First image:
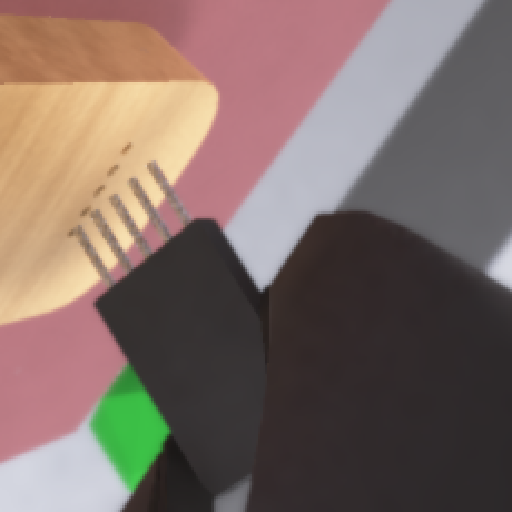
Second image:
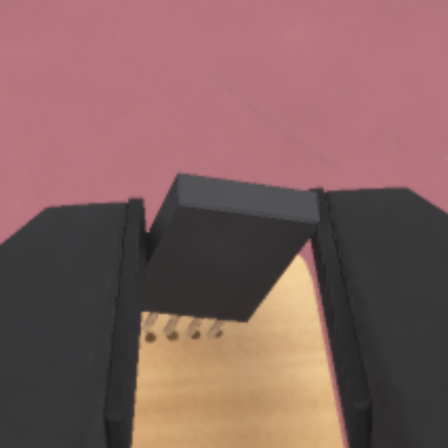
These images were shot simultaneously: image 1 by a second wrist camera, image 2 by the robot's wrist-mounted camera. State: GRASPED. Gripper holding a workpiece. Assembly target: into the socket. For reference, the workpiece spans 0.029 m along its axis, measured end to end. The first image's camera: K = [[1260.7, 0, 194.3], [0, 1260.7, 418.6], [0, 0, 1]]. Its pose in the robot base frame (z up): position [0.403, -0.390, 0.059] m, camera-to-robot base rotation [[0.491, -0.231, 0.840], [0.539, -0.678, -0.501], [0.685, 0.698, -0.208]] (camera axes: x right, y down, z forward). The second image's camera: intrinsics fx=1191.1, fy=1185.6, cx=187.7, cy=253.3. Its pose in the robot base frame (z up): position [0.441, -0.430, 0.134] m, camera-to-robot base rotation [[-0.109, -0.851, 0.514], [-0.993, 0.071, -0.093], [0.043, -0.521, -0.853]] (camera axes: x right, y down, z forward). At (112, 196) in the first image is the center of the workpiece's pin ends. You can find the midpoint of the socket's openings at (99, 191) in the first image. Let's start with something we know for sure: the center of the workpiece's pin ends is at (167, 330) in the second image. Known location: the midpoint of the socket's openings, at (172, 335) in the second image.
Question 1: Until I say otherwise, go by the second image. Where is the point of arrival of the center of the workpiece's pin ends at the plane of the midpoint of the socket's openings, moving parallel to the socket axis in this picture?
(167, 336)

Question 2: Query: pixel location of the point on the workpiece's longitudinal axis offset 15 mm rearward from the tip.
(205, 269)

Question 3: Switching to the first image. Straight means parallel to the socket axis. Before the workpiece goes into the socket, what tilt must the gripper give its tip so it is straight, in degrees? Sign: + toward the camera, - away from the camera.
-3°

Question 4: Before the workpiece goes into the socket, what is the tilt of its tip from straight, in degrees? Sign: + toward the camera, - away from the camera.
+3°

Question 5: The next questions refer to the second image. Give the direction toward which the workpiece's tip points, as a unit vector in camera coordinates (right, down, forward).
[-0.28, 0.48, 0.83]

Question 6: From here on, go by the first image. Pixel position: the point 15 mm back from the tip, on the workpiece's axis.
(195, 330)

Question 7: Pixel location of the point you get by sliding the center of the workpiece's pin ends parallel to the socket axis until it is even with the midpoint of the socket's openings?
(102, 186)

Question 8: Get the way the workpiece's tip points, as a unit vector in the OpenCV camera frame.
[-0.52, -0.85, 0.13]

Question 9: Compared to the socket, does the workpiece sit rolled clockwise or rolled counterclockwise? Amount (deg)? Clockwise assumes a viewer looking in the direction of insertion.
5° clockwise

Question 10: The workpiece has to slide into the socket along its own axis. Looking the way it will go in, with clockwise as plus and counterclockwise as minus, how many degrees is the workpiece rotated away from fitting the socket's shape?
+5°

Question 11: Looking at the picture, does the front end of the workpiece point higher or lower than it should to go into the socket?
higher

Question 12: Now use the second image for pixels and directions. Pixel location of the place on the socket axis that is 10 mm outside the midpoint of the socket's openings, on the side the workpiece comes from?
(175, 292)
